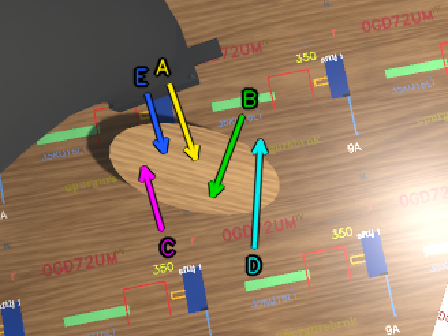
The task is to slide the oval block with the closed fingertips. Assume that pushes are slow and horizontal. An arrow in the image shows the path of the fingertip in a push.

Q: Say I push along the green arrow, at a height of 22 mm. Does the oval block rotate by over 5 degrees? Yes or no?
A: Yes
